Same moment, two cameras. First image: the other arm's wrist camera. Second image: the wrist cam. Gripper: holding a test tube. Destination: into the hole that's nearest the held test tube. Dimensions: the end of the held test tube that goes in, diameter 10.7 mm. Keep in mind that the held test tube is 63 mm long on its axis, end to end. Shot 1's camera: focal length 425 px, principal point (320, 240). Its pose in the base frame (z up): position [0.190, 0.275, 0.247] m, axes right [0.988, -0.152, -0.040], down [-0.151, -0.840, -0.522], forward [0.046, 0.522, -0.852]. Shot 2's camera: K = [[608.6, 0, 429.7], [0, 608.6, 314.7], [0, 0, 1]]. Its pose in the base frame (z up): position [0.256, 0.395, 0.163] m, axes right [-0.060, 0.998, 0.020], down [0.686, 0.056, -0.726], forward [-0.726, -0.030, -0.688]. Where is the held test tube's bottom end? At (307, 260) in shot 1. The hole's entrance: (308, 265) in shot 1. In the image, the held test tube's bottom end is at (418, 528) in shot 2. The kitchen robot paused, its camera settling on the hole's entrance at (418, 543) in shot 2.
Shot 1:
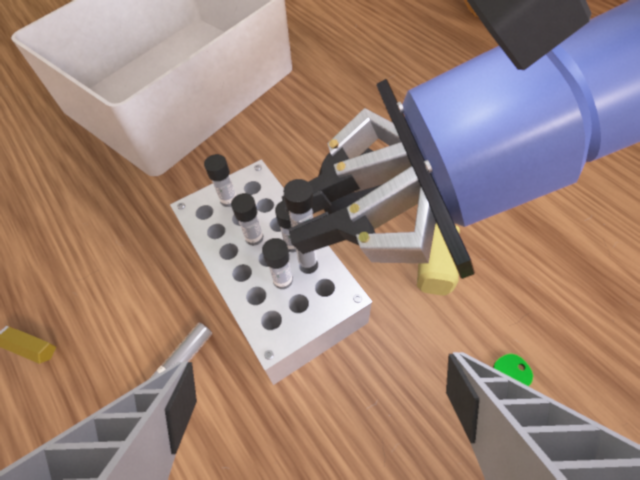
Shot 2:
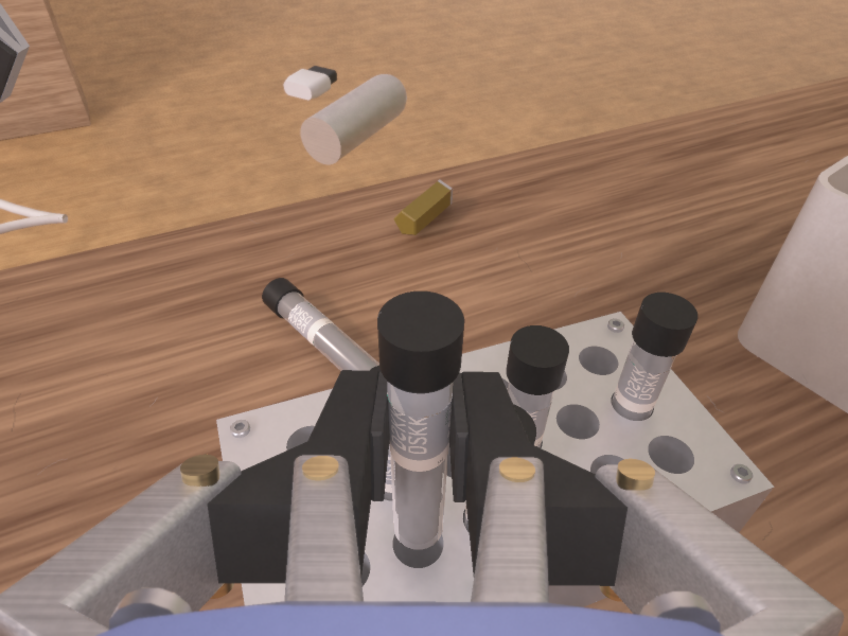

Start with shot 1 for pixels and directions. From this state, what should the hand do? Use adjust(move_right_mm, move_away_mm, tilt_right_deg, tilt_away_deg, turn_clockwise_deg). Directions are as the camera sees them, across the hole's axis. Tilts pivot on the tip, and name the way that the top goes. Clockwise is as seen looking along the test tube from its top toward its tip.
adjust(0.3, 0.0, 0, 0, 0)
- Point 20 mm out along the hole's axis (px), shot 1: (306, 247)
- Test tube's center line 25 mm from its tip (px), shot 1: (304, 236)
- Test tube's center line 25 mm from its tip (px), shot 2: (419, 464)
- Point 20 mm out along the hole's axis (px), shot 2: (418, 496)
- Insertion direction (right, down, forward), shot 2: [-0.02, 0.73, 0.69]
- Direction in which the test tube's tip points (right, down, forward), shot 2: [-0.02, 0.73, 0.69]
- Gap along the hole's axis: 0.006 m
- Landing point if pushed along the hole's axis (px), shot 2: (418, 541)
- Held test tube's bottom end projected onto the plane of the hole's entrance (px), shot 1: (308, 265)
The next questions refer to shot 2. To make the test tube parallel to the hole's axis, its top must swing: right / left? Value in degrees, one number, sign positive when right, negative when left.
0
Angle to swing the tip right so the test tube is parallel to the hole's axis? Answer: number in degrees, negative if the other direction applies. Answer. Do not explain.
0
